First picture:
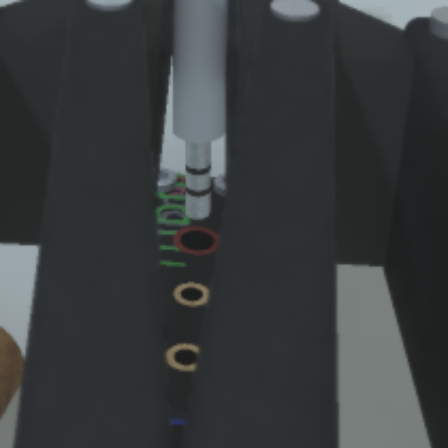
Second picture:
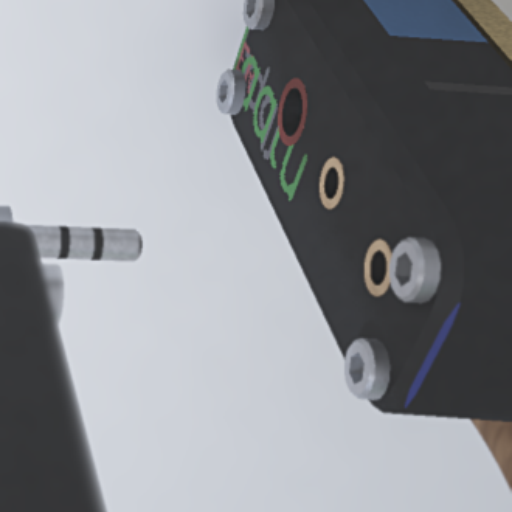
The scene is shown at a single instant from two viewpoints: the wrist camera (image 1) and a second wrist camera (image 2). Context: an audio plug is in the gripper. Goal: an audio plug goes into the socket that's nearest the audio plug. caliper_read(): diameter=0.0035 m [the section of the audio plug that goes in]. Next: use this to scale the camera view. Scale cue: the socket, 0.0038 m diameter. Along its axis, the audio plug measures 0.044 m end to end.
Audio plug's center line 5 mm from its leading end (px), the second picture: (92, 243)

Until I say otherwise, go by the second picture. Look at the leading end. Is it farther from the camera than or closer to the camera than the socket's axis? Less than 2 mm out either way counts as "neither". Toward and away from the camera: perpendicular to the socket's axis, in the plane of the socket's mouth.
neither
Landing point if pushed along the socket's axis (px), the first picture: (188, 355)
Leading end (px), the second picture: (139, 245)
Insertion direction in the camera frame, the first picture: [-0.05, 0.91, 0.40]
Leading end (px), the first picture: (197, 215)
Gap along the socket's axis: 25.5 mm
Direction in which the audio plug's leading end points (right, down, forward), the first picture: [-0.01, 0.92, 0.40]

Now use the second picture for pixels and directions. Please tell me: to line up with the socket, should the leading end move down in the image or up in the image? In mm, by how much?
Down, 0.6 mm
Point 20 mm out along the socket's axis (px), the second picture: (190, 254)
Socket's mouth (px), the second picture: (378, 267)
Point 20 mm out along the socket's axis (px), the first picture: (192, 248)
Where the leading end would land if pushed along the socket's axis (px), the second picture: (378, 262)
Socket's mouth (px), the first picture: (185, 357)
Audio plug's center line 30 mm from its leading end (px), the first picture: (200, 23)
